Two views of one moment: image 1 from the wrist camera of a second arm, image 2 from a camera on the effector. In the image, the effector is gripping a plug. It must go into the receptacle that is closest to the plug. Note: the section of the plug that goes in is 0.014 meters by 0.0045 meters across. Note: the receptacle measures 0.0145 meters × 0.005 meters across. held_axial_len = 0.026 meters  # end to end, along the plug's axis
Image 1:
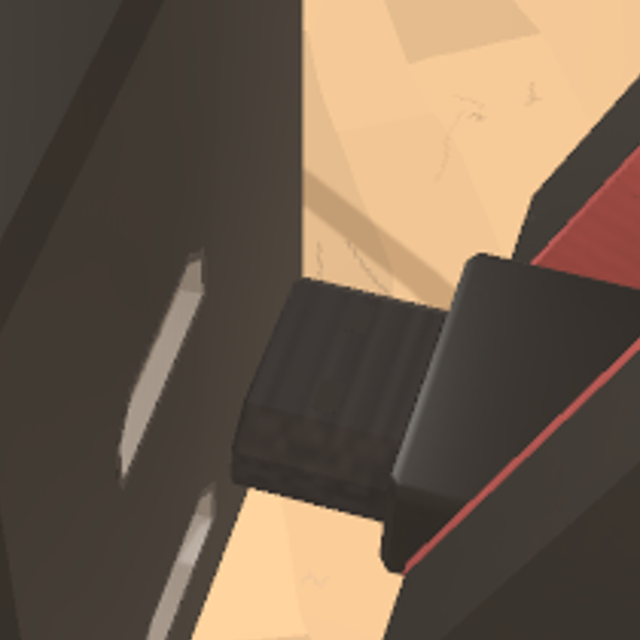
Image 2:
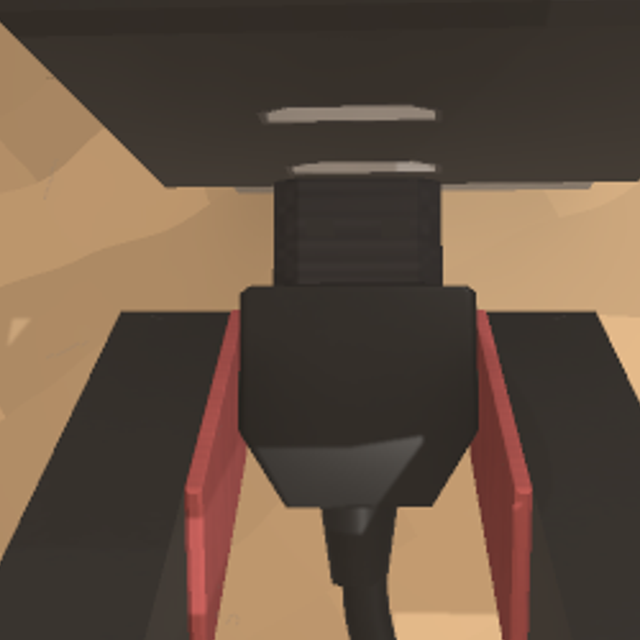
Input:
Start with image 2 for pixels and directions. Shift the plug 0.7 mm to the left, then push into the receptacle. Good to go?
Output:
No. Tilt the plug's rear end 2° nearer to the camera, pivoting on its tip. Twist it 3° anticlockwise, as seen from its rear end. Then make that move, and slide it straight in.
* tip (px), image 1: (267, 365)
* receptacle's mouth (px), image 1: (161, 356)
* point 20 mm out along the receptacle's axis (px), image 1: (511, 435)
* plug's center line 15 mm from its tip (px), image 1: (532, 431)
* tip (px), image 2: (357, 181)
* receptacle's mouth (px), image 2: (349, 113)
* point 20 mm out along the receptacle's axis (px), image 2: (349, 349)
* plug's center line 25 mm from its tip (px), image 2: (358, 487)
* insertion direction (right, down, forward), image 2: [0.00, -0.98, 0.21]
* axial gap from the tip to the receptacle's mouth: 6.0 mm
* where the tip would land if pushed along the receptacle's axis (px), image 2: (357, 112)
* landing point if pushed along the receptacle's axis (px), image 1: (165, 342)

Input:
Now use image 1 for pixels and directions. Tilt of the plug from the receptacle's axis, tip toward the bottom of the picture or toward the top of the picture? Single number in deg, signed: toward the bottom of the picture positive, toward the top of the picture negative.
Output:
-1
